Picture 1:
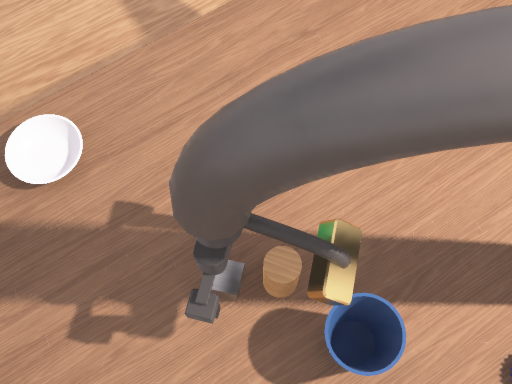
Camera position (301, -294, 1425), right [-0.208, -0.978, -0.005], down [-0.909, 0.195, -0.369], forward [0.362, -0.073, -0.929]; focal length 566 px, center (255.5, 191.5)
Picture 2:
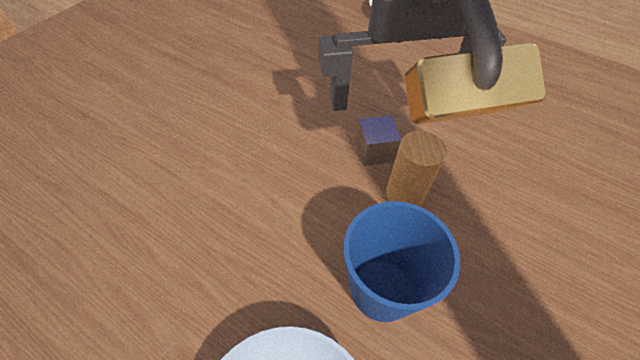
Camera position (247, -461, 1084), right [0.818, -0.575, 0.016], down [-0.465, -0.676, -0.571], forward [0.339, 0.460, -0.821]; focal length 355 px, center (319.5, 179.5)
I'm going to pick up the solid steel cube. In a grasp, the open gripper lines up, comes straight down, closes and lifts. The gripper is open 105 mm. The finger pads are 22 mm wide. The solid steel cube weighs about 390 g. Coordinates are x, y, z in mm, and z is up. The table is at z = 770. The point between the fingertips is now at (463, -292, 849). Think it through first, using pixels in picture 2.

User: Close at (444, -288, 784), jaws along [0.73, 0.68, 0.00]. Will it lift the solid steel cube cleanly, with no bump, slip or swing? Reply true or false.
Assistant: Open fingertips: (365, 184) and (376, 113)
Their height above the table: 14 mm
Way in: clear.
The fingers overlap it by 23 mm from their tips.
Width at the pads: 43 mm
Once gripped, the pads press on it about 5° from head-on.
Weight: about 390 g
Center of mass: (377, 140), 7 mm horizontally from the middle of where it's gripped
The pads can hold that.
Answer: true
